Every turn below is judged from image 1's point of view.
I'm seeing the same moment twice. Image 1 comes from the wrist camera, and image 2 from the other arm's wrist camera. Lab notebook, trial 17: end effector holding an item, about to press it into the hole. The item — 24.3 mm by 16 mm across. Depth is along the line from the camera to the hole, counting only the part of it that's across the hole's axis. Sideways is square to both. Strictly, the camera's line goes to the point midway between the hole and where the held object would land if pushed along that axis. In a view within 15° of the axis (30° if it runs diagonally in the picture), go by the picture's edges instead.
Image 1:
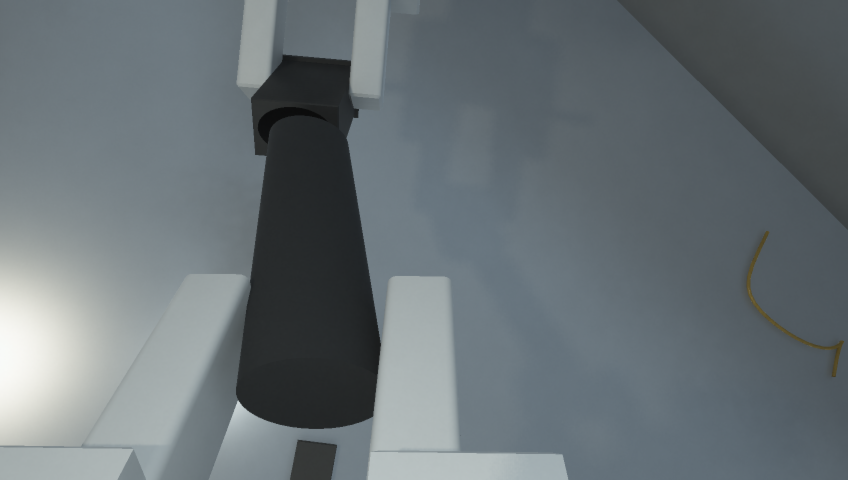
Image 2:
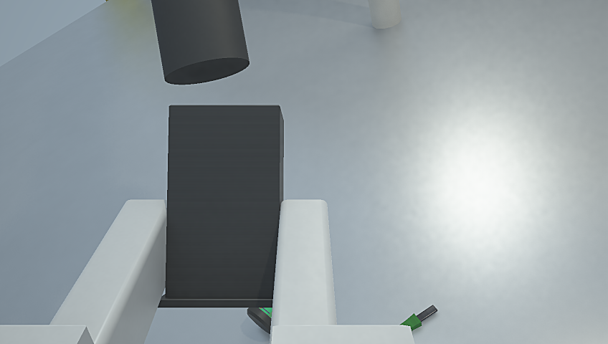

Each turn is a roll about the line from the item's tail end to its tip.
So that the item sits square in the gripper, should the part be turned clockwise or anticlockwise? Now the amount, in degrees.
anticlockwise, 18°
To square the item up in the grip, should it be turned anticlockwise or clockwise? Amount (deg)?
anticlockwise, 18°
